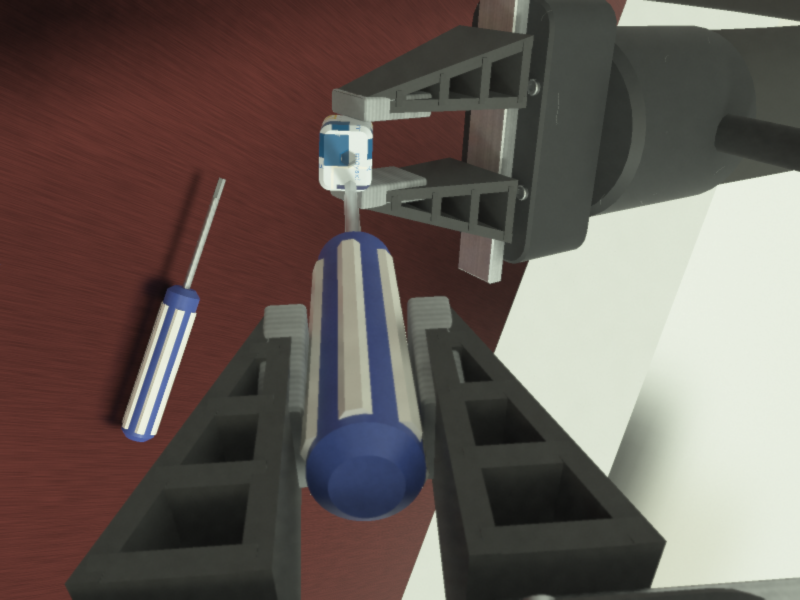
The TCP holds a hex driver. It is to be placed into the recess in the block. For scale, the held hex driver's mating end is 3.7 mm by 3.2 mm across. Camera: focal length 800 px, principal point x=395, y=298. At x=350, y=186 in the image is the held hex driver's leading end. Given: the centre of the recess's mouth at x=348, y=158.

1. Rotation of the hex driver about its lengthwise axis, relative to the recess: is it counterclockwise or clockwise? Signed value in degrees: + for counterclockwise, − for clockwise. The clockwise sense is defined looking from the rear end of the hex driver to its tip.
4.4
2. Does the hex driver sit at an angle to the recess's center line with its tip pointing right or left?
left
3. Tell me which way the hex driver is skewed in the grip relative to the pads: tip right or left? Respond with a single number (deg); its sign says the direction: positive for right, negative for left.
0.0
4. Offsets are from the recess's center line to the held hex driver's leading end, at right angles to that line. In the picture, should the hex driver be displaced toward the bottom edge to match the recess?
No
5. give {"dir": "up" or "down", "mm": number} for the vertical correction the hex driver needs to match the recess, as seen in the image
{"dir": "up", "mm": 7.8}
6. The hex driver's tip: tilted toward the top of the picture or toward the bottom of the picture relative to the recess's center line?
up
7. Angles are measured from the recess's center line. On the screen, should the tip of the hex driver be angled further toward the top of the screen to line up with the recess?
No
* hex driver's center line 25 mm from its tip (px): x=352, y=215
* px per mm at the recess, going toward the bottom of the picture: 3.6
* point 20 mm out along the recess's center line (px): x=345, y=176
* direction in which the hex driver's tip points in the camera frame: [-0.07, -0.42, 0.91]
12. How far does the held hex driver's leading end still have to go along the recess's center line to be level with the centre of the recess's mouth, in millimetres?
Unclear when looking along the axis: about 0 to 13 mm. A side view would help.
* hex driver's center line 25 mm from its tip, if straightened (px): x=347, y=212
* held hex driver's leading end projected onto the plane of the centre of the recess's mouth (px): x=350, y=186
